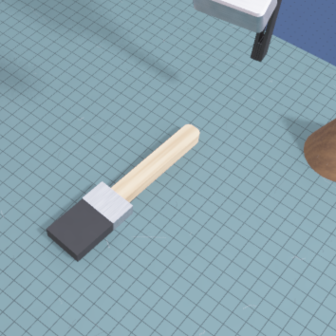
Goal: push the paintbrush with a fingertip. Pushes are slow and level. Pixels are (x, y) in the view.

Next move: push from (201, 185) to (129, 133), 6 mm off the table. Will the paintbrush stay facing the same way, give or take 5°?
No.
